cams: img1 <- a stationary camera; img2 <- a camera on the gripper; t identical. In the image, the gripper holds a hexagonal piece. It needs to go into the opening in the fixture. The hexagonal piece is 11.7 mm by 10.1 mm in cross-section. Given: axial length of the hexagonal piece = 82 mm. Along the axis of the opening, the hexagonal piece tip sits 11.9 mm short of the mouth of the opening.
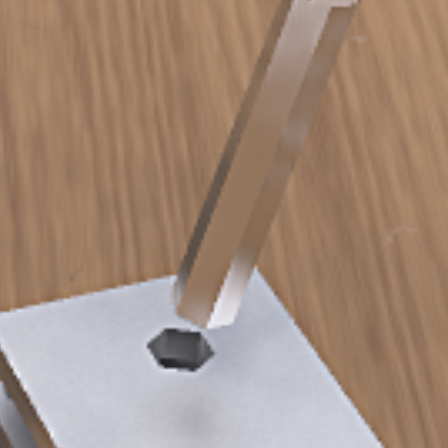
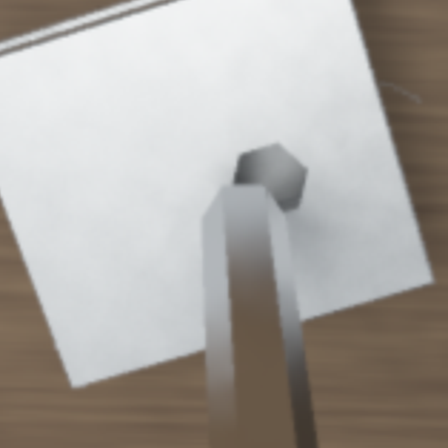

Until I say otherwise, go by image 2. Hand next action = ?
Swing the hexagonal piece's tail end 4° to the left and 13° toward the top of the picture, pivoting on its leading end. Roll it 17° anticlockwise, as seen from its tail end. Shift the hexagonal piece 3.4 mm to the right and 1.9 mm toward the top of the picture. Then push it straight in.
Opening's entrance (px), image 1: (180, 349)
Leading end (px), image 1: (200, 310)
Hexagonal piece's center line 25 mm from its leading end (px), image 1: (246, 189)
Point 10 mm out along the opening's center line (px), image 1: (185, 305)
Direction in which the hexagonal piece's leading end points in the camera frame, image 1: [-0.27, 0.83, 0.50]
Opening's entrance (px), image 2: (269, 181)
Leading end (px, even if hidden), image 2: (243, 216)
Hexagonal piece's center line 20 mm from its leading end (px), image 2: (250, 293)
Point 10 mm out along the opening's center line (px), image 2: (268, 199)
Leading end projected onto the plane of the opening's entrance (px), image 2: (245, 193)
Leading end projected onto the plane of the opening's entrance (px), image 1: (194, 362)
